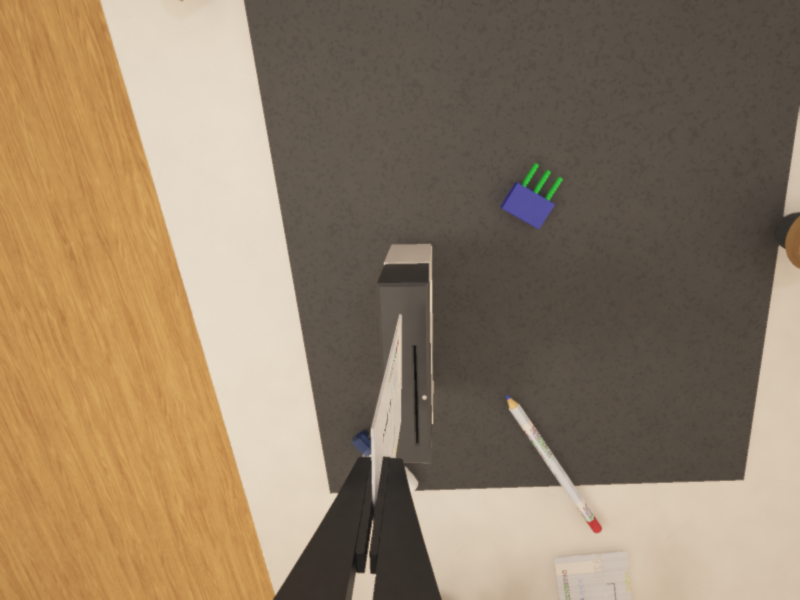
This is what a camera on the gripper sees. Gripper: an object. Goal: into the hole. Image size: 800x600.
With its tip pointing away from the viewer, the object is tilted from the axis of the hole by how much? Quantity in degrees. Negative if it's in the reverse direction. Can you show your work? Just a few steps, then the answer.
If it were straight, the object would be seen about 27° from end-on
It's seen about 28° from end-on
Its tail end leans 28 - 27 = 1° away from the viewer, so its tip points toward the viewer
Final answer: -1

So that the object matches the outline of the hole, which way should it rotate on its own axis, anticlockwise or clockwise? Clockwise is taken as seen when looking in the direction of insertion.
Anticlockwise

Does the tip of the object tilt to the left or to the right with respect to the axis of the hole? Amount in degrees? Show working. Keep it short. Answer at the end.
Tip at [400, 369]
50 mm back along its center line: [388, 434]
If it were straight, that would be at [390, 431]
The difference has a component of 2.2 px to the left
At about 2.78 px/mm, that's 2.2 / 2.78 = 0.8 mm
Its tail end leans asin(0.8 / 50) = 1° that way, so its tip points to the right
Final answer: 1 degree right

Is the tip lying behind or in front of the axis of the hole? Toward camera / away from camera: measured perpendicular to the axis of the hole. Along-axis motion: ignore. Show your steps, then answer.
Tip at [400, 369], hole at [416, 397]
Gap along the axis ≈ 9.9 mm
Pushed straight in, it lands at [401, 359]
Its miss has a component of 35.6 px toward the viewer
Scale that way ≈ 1.85 px/mm
Offset = 35.6 / 1.85 = 19.2 mm
Final answer: In front
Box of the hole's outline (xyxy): [413, 348, 418, 442]
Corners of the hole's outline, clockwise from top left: [413, 348], [416, 348], [418, 442], [415, 442]
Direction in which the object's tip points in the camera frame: [0.09, -0.33, 0.94]
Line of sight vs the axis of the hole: 30 degrees
